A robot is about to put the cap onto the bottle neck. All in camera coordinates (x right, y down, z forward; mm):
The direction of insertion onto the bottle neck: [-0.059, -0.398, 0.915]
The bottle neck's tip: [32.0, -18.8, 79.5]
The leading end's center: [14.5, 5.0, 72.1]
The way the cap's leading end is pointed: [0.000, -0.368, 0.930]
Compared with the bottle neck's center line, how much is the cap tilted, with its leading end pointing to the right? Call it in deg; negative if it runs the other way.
3.4
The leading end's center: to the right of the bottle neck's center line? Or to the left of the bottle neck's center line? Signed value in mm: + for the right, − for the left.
-18.4
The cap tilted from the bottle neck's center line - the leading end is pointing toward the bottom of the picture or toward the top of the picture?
down
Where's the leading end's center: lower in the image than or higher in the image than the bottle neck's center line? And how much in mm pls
lower, 18.9 mm
